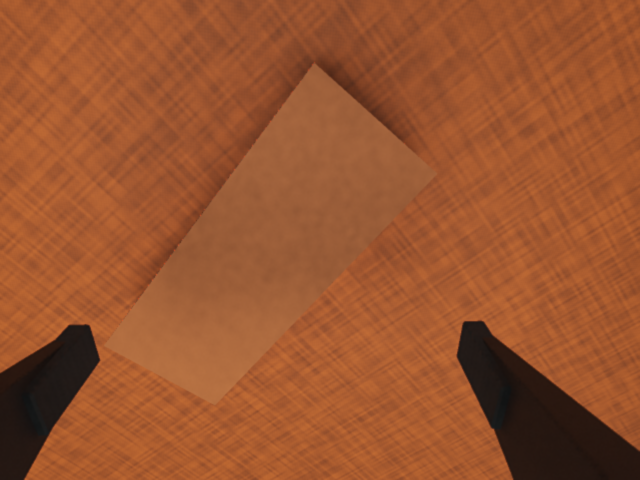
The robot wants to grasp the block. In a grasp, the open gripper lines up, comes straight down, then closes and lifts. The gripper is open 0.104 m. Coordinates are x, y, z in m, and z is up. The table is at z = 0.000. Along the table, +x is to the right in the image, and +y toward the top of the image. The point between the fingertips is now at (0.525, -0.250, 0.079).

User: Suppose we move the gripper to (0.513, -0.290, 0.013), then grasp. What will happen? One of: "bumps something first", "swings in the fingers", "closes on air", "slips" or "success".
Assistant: bumps something first
